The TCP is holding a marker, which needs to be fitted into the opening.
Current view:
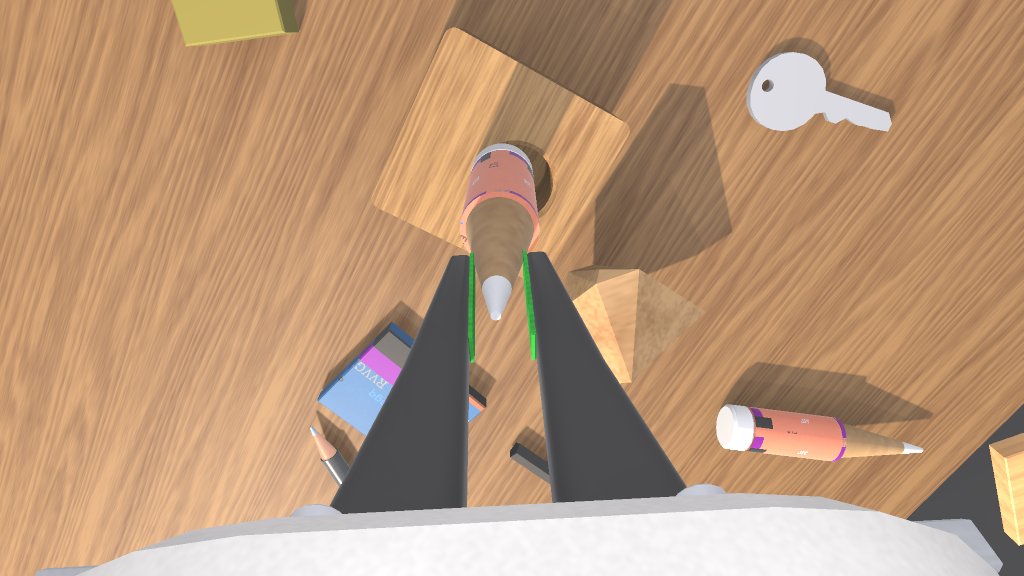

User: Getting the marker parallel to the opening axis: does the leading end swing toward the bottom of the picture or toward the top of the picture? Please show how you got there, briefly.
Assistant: Leading end at (502, 173)
50 mm back along its center line: (499, 234)
If it were straight, that would be at (504, 222)
The difference has a component of 12.8 px toward the bottom of the picture
At about 4.34 px/mm, that's 12.8 / 4.34 = 2.9 mm
Its back end leans asin(2.9 / 50) = 3° that way, so its leading end points toward the top of the picture
=> down

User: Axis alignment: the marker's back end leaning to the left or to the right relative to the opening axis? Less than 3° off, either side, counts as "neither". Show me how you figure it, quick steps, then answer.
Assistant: Leading end at (502, 173)
50 mm back along its center line: (499, 234)
If it were straight, that would be at (504, 222)
The difference has a component of 4.9 px to the left
At about 4.53 px/mm, that's 4.9 / 4.53 = 1.1 mm
Its back end leans asin(1.1 / 50) = 1° that way, so its leading end points to the right
=> neither

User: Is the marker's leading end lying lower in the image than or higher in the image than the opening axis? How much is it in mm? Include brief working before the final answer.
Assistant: Leading end at (502, 173), opening at (514, 184)
Gap along the axis ≈ 0.7 mm
Pushed straight in, it lands at (502, 172)
Its miss has a component of 11.8 px toward the top of the picture
Scale that way ≈ 3.32 px/mm
Offset = 11.8 / 3.32 = 3.6 mm
=> 3.6 mm higher

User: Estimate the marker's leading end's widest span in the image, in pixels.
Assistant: 54

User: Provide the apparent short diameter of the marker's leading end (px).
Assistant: 53

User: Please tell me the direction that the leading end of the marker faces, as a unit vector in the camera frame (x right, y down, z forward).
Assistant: [0.00, -0.44, 0.90]
